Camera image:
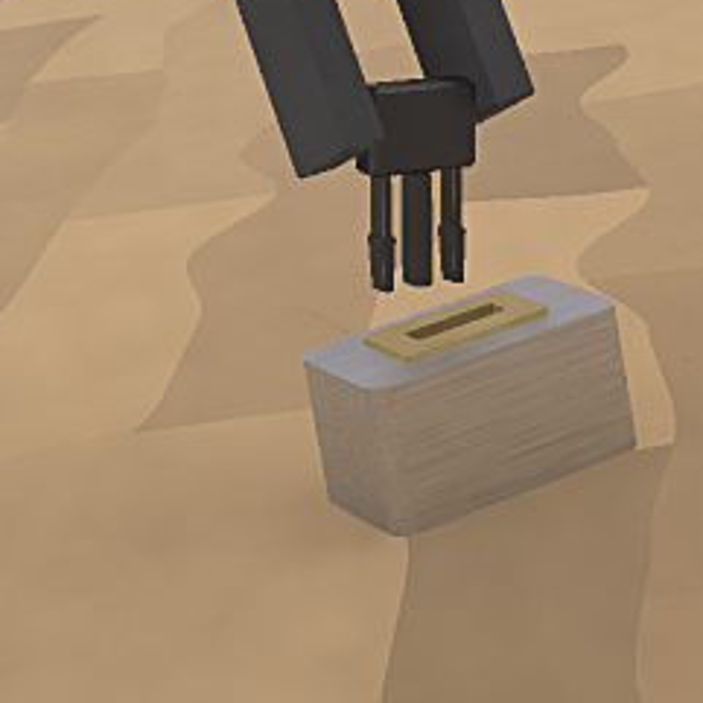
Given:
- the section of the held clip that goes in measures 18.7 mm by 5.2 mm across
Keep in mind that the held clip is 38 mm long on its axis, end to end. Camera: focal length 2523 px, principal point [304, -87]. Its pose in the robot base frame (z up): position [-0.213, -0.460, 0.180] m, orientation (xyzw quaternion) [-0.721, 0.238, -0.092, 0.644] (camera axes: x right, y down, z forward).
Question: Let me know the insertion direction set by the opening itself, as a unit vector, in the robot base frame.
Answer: [0.00, 0.00, -1.00]
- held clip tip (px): [417, 285]
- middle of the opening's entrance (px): [455, 321]
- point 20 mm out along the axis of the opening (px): [437, 219]
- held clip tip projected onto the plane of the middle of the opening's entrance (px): [425, 327]
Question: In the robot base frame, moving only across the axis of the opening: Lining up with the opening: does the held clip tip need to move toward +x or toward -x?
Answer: +x
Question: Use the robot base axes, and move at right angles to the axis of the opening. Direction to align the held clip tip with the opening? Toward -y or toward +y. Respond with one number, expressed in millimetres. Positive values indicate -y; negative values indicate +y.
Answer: +2
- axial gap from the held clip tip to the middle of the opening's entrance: 8 mm
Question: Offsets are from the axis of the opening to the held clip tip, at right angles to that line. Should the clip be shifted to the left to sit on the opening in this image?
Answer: No
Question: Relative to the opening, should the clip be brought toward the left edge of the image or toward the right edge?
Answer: It should be brought toward the right edge.
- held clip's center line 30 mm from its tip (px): [415, 124]
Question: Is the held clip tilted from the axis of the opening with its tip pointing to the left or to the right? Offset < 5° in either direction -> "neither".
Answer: left
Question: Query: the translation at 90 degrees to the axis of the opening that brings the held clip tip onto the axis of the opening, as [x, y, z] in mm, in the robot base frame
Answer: [5.3, -2.0, 0.0]
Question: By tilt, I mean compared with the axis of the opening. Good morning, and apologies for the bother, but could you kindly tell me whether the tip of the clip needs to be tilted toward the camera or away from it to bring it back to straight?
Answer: Away
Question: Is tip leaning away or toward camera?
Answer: toward
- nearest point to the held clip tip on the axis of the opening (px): [447, 278]
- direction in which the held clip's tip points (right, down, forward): [0.02, 1.00, 0.08]
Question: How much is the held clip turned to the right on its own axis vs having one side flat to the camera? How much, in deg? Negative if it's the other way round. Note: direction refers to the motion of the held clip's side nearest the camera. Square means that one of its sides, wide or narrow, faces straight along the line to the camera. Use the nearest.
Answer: +30
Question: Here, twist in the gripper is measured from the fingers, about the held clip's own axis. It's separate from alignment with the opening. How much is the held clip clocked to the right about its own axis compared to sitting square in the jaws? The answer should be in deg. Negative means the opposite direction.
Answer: 0
